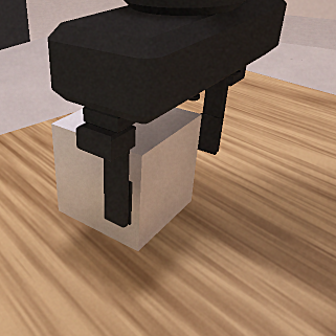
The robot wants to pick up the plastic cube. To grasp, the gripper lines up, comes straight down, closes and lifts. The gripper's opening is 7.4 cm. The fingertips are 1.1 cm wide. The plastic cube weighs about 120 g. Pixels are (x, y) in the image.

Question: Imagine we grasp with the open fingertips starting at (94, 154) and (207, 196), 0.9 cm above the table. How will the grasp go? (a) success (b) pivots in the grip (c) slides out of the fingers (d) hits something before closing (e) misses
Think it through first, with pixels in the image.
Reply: Way in: clear.
The fingers overlap it by 4.1 cm from their tips.
Width at the pads: 5.0 cm
Once gripped, the pads press on it head-on.
Weight: about 120 g
Center of mass: (126, 165), 2.4 cm horizontally from the middle of where it's gripped
The pads can hold that.
Answer: a
